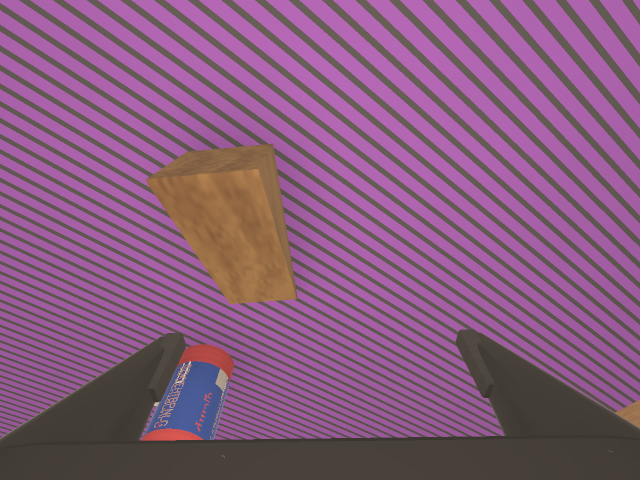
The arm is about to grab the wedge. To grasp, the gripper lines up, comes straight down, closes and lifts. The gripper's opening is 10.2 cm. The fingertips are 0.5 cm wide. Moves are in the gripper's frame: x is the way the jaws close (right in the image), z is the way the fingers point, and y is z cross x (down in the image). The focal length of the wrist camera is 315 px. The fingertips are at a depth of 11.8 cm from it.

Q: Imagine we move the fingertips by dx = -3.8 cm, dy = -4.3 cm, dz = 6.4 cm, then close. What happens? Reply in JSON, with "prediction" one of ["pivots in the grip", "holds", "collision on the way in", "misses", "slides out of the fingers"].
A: {"prediction": "holds"}
